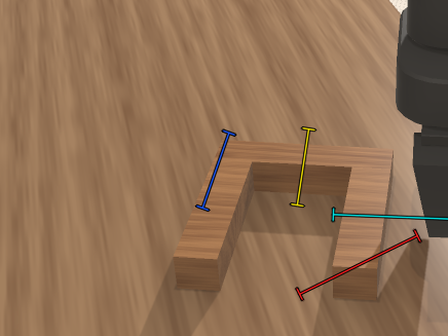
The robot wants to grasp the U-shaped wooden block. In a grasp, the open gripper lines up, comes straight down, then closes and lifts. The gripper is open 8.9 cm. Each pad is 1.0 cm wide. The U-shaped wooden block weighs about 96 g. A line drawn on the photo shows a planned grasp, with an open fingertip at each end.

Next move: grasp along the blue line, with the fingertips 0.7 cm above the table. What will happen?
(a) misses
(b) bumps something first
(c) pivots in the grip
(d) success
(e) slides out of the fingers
b
